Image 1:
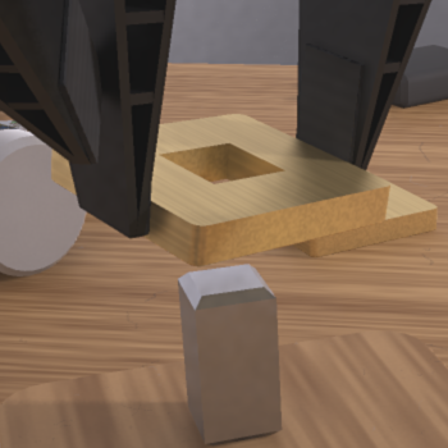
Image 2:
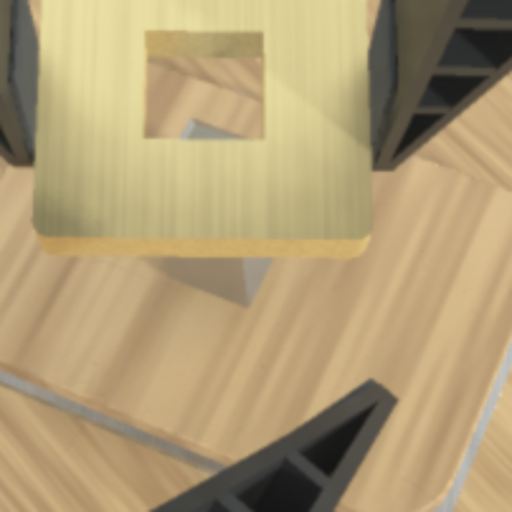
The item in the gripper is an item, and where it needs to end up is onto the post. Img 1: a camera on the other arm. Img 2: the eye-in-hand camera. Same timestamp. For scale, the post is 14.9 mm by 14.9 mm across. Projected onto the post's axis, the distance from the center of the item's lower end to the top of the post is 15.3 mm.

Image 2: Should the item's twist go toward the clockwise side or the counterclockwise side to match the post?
clockwise
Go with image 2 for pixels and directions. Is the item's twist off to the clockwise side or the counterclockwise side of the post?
counterclockwise
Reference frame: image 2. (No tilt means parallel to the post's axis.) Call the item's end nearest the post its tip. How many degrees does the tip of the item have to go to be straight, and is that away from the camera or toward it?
7°, toward the camera
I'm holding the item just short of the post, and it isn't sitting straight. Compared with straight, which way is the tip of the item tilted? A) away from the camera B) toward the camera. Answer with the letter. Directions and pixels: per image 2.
A
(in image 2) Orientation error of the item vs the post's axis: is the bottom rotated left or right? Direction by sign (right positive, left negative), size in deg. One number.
-4
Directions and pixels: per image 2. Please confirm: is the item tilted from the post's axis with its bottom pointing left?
yes
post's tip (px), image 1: [225, 279]
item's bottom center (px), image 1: [219, 200]
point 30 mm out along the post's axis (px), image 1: [215, 118]
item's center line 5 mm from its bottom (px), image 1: [221, 173]
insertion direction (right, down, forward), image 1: [0.01, 0.90, 0.44]
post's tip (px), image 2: [213, 167]
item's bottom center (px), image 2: [204, 109]
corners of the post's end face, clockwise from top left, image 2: [195, 124], [264, 149], [232, 211], [162, 185]
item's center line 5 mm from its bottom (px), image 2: [204, 91]
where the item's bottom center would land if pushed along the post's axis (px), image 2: [212, 166]
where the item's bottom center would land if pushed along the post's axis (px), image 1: [224, 279]
